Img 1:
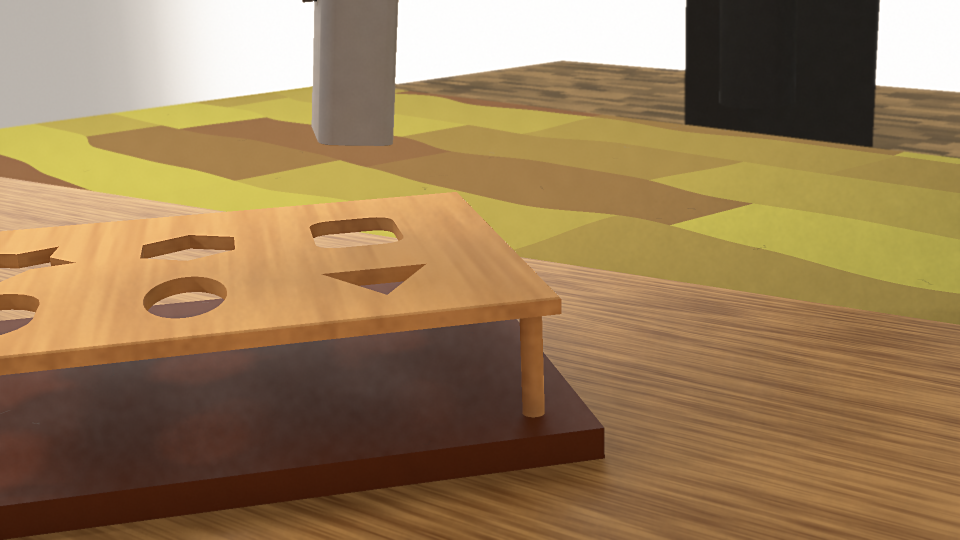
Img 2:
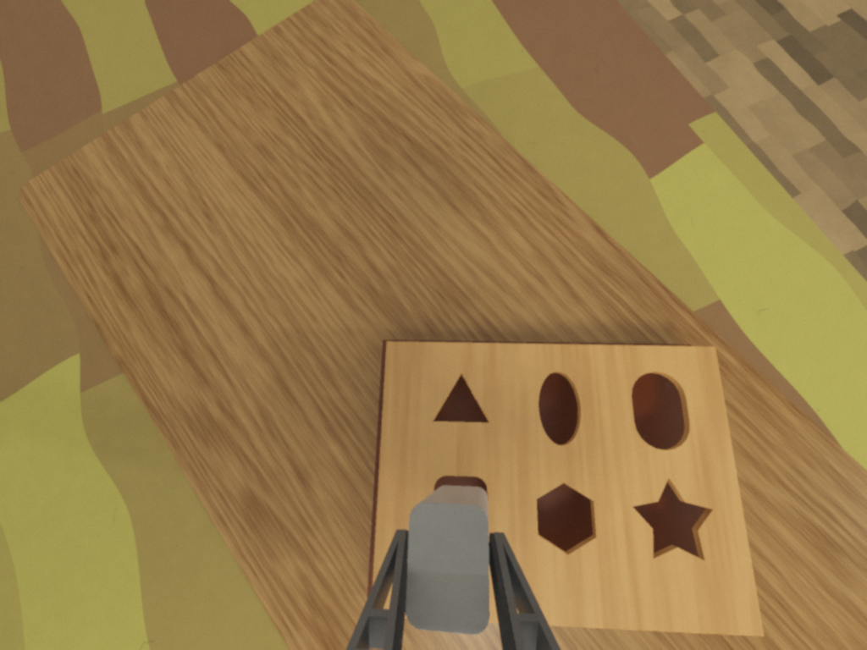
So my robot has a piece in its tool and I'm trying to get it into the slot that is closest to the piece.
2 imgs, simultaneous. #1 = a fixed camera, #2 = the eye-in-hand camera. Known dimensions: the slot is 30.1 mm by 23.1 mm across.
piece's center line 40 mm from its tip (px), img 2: [451, 554]
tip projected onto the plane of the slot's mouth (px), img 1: [358, 233]
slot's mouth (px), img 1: [355, 231]
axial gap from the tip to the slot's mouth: 26 mm
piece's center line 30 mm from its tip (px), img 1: [354, 18]
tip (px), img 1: [351, 135]
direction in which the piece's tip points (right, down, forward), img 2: [0.13, 0.31, 0.94]

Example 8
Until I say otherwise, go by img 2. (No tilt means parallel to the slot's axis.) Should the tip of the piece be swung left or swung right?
It should be swung left.

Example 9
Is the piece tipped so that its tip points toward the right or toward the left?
Its tip points toward the right.
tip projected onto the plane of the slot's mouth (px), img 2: [459, 509]
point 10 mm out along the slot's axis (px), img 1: [353, 195]
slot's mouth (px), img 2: [460, 514]

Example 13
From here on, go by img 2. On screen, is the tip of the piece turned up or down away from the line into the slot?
down

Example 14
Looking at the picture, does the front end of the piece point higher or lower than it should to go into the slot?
lower
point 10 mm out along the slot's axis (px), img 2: [461, 519]
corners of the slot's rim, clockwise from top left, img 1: [307, 223], [390, 215], [407, 241], [317, 249]
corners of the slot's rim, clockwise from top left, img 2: [434, 475], [487, 476], [488, 555], [432, 553]
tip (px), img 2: [461, 525]

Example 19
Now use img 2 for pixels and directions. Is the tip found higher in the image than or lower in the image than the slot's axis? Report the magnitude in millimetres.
higher, 2 mm

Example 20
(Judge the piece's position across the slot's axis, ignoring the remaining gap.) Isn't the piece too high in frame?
Yes
